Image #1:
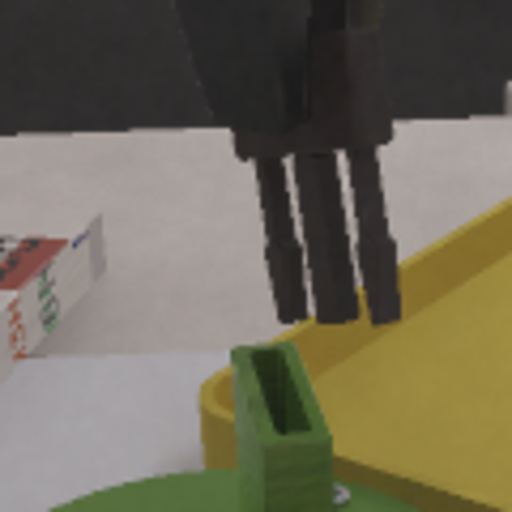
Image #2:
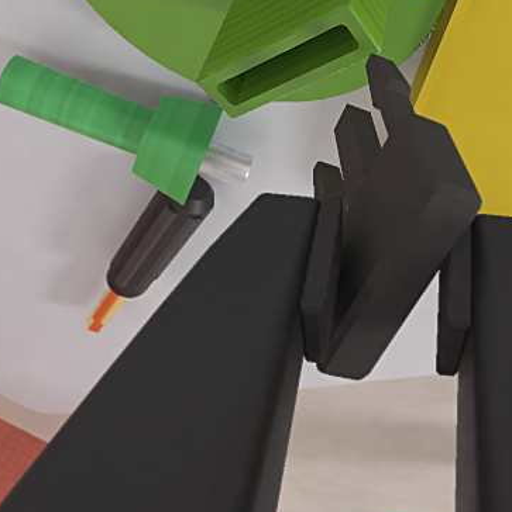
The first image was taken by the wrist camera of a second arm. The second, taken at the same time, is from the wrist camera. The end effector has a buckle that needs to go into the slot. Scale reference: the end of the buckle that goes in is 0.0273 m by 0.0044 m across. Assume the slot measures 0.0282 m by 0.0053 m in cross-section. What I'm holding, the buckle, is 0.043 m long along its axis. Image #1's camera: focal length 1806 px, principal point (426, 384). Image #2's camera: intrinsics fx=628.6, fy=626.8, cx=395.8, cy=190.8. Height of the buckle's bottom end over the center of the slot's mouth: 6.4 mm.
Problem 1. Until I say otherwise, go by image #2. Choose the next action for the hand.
Swing the buckle's tail end 10 degrees left and 16 degrees away from the camera, pivoting on its leading end. Twist it 32 degrees clockwise, as seen from its tail end. Move the buckle 13 mm left and 2 mm towards the camera. Then guide it straight in.
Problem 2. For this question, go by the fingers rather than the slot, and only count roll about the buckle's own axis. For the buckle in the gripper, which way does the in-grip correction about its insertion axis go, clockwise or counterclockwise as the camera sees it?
counterclockwise
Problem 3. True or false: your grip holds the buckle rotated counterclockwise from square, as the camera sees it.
False
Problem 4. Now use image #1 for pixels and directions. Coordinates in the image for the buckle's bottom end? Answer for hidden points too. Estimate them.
(339, 322)
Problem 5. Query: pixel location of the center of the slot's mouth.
(279, 389)
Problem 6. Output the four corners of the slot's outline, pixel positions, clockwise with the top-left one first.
(247, 351), (281, 347), (312, 431), (276, 435)
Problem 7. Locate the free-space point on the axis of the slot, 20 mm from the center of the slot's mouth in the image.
(272, 267)
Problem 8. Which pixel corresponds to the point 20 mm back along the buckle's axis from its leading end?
(319, 193)
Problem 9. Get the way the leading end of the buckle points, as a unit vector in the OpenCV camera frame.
[0.14, 0.98, 0.17]
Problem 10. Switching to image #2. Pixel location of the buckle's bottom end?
(351, 119)
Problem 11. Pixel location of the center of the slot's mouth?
(284, 67)
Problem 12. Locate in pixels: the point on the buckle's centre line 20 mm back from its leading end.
(367, 184)
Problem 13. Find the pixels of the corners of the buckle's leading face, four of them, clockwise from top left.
(371, 52), (395, 62), (334, 179), (311, 172)
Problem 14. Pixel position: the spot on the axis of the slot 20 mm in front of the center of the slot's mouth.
(259, 147)
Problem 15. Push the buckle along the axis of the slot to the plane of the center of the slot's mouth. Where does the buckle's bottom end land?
(356, 96)
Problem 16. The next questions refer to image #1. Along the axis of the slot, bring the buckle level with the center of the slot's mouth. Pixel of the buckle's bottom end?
(340, 359)
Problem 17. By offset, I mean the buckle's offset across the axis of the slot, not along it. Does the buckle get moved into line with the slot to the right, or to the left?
left
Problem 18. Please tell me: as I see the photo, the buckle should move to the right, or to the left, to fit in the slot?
To the left
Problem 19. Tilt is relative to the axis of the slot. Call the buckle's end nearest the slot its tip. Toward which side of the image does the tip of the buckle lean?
Right
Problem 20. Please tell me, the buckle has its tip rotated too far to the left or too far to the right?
Too far to the right.
